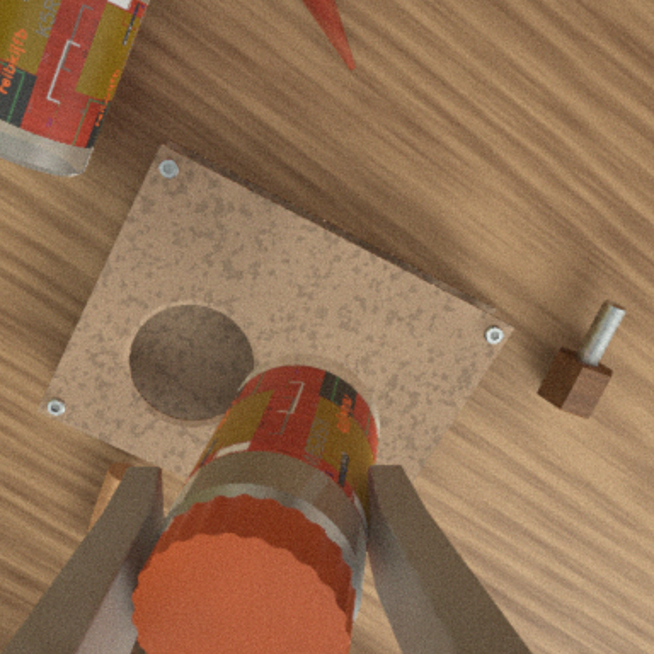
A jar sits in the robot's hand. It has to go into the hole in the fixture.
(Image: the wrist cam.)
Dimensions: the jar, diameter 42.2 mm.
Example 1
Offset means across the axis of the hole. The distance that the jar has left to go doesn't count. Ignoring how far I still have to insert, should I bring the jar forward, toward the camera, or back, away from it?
I should bring it back.
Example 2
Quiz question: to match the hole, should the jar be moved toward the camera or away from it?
Away from it
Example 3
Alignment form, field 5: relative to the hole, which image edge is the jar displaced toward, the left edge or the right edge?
Right edge
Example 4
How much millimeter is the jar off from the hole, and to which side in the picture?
37.5 mm to the right
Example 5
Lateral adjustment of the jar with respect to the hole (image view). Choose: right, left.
Left
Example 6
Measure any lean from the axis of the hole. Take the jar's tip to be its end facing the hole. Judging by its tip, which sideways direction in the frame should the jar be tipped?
Left
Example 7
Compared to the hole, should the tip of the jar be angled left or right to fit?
Left.
